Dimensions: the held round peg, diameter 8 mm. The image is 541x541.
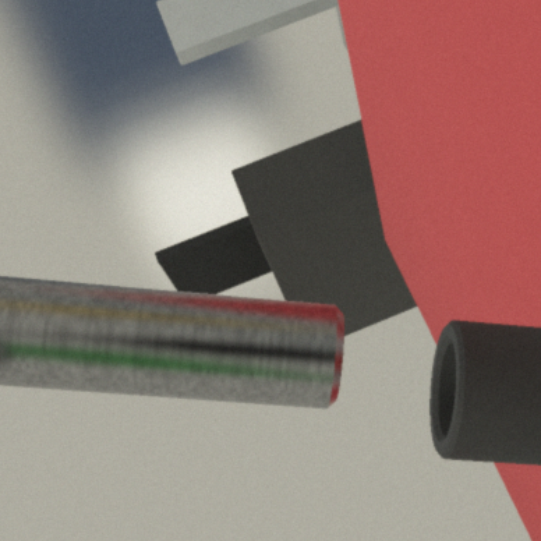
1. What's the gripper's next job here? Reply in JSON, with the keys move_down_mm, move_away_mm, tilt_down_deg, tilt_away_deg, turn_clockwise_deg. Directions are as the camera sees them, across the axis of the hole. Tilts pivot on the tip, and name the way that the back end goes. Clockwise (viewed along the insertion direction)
{"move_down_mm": 1.9, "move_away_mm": 8.4, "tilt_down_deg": 0, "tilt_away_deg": 0, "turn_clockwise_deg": 0}
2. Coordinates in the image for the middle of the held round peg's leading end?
[338, 357]
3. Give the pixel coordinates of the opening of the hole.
[443, 388]
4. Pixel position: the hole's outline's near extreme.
[454, 390]
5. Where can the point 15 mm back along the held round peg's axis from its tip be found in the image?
[138, 341]
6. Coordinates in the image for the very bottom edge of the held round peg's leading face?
[335, 401]
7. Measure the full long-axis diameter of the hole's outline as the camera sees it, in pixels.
95
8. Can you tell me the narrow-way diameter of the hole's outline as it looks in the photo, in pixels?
21
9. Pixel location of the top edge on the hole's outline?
[446, 341]
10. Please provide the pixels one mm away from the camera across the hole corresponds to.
2.5
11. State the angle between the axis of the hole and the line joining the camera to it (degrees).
77
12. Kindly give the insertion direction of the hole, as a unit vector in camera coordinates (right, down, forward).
[0.99, 0.09, 0.12]
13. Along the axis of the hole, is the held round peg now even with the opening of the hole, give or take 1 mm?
No
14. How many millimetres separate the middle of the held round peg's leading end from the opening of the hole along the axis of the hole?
10.2 mm
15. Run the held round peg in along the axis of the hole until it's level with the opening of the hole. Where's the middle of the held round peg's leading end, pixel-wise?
[468, 367]
